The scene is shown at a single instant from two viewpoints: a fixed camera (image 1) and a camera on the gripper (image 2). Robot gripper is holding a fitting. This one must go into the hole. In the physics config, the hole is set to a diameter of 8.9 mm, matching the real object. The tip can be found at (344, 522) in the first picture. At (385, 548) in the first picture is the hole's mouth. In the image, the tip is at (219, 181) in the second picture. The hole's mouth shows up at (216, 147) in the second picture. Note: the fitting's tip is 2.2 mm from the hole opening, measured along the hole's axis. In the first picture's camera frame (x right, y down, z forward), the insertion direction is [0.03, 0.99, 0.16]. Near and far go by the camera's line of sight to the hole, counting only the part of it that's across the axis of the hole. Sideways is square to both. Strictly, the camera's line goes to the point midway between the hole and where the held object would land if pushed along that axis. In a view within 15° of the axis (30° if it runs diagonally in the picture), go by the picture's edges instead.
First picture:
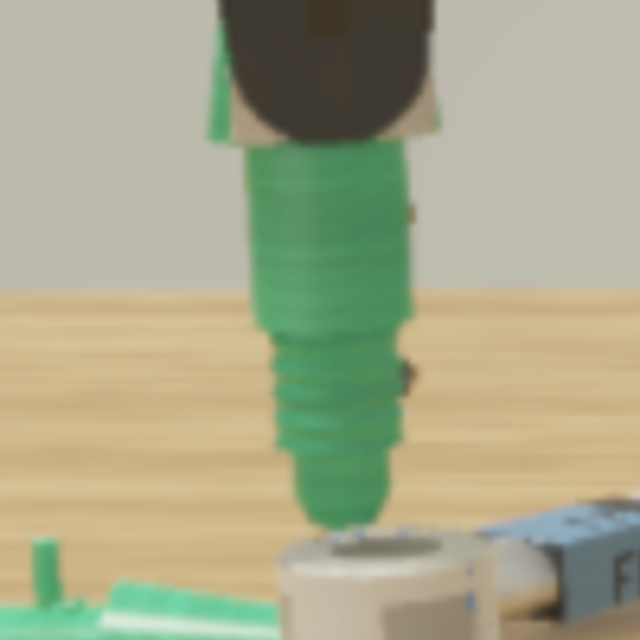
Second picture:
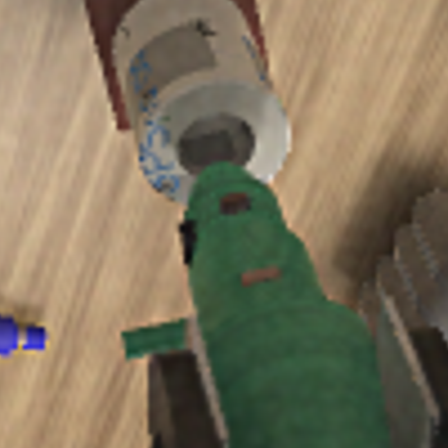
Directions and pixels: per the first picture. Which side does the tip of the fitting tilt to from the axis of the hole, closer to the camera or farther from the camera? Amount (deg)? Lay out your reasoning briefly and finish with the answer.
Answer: If it were straight, the fitting would be seen about 78° from end-on
It's seen about 78° from end-on
Its rear end leans 78 - 78 = 0°
=> 0°
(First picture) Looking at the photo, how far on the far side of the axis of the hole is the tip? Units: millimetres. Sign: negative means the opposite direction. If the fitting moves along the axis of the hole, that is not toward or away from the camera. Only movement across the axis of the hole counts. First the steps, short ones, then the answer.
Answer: The first picture: tip at (344, 522), hole at (385, 548)
The second picture: tip at (219, 181), hole at (216, 147)
Let g be the gap along the axis, d the offset away from the first picture's camera, and s the offset to the right in the first picture
s ≈ -3.1 mm
In the first picture it looks 2.2 mm out along the axis: 0.98 g + 0.21 d = 2.2
In the second picture it looks -0.8 mm across the axis (right is positive): -0.95 d + 0.3 s = -0.8
Solving: g = 2.3 mm, d = -0.1 mm
=> -0.1
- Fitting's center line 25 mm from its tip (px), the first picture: (327, 206)
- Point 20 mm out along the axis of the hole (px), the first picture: (372, 297)
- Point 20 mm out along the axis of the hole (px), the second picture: (253, 259)
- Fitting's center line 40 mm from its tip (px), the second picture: (303, 442)
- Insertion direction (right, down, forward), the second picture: [-0.06, -0.55, 0.84]
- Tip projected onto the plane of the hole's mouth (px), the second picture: (216, 170)
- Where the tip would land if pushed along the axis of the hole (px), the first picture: (345, 550)
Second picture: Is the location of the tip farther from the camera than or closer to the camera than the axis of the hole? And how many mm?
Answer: Farther, 3.0 mm
